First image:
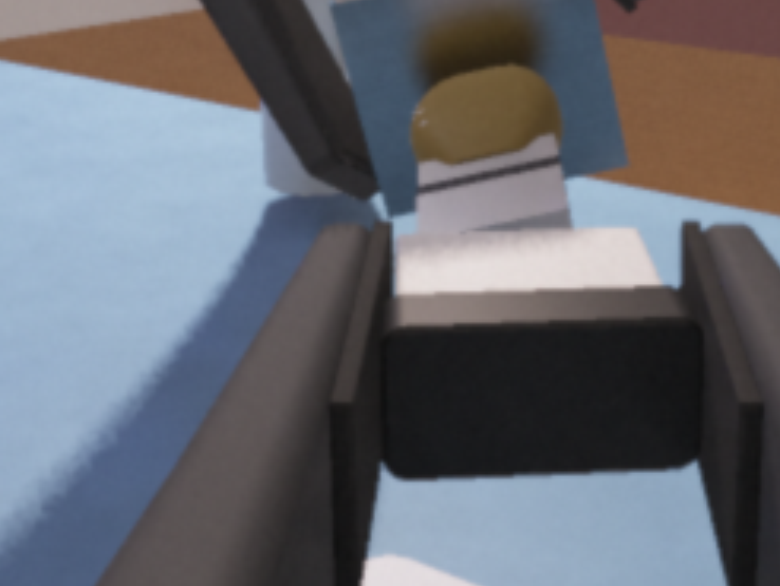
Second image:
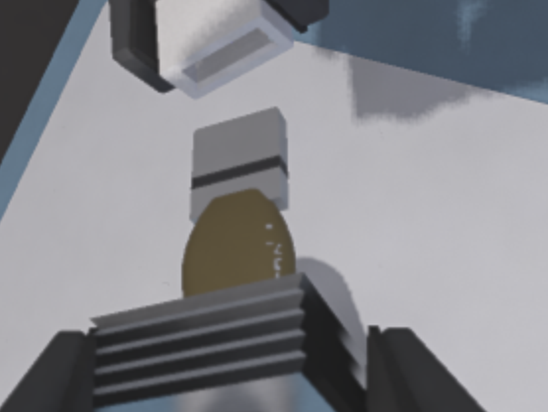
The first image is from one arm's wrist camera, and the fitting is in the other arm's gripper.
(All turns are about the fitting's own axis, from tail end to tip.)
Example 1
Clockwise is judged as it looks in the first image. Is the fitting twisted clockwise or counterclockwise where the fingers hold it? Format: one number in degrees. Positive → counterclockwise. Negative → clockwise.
-25
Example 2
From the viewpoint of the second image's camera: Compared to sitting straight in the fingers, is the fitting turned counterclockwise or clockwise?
counterclockwise
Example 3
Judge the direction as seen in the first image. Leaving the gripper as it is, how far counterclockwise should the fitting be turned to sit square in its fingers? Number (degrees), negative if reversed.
25
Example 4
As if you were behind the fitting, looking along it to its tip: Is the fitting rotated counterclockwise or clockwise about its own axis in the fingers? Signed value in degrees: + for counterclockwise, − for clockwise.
25
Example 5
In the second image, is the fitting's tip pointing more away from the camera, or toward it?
away
